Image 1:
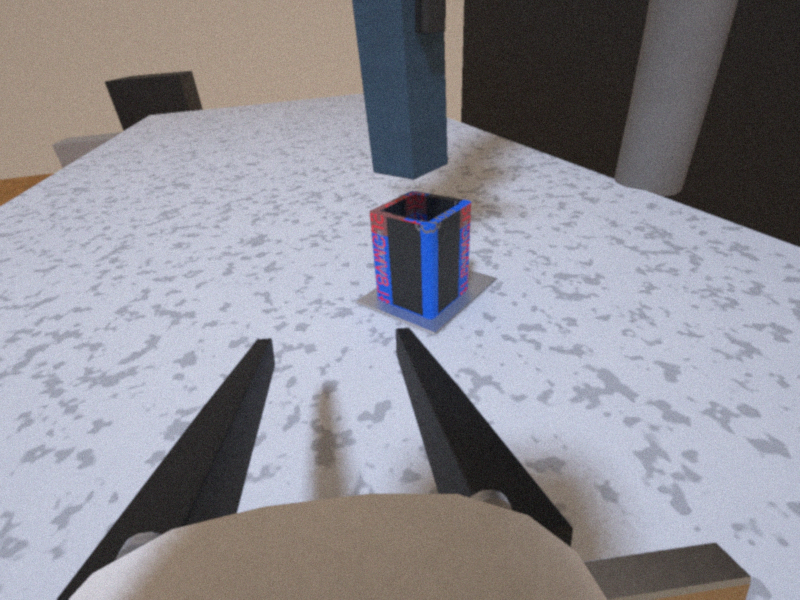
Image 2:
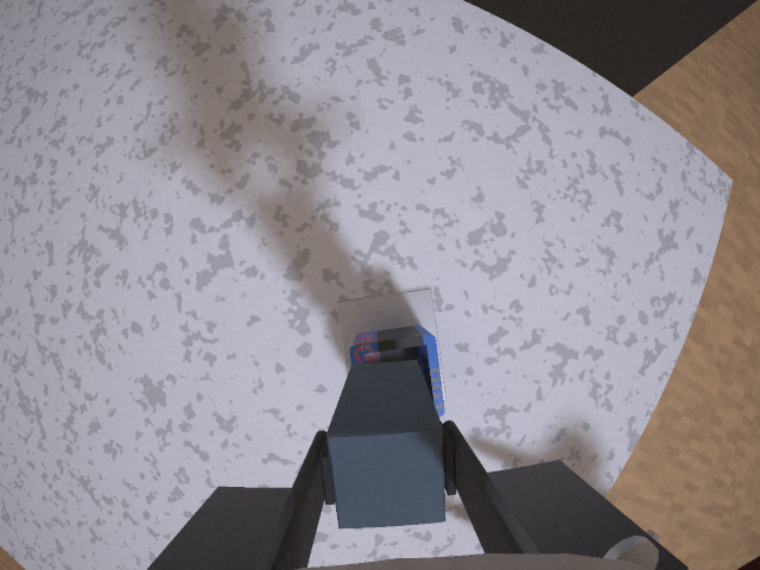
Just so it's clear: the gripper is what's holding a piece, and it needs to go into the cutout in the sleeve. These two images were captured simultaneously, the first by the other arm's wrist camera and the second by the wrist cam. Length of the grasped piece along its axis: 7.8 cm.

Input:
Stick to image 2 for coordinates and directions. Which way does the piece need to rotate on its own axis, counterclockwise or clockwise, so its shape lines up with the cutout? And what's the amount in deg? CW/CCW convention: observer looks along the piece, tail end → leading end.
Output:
Counterclockwise, 3.8°
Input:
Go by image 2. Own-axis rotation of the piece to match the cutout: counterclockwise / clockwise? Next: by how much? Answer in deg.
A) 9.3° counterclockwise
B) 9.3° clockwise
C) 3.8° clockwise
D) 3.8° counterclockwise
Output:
D
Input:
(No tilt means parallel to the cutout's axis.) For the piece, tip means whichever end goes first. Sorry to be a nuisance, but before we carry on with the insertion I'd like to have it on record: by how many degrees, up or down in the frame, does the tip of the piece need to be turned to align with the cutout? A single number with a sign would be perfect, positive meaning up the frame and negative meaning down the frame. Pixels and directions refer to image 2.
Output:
-2.3°
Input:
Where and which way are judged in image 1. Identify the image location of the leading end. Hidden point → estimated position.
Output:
(410,168)
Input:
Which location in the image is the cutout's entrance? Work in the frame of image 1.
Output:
(420,206)
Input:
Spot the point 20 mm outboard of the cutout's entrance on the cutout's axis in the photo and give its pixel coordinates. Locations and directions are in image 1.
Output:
(419,167)
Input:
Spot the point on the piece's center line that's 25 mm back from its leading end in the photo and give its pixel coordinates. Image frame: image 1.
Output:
(406,115)
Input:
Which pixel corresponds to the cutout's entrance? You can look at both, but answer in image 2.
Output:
(398,382)
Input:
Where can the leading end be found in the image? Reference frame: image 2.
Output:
(386,393)
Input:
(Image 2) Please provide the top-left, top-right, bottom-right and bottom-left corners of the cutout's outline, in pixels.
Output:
(360,354), (426,344), (434,408), (369,417)
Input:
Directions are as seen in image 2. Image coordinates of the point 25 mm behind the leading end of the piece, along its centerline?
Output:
(387,412)
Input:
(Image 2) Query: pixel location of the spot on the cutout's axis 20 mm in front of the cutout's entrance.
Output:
(400,392)
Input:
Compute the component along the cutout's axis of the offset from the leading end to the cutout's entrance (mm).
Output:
18.6 mm
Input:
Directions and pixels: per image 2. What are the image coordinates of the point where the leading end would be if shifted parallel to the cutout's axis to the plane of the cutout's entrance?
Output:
(385,383)
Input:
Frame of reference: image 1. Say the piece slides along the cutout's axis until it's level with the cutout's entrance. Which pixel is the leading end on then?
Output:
(412,204)
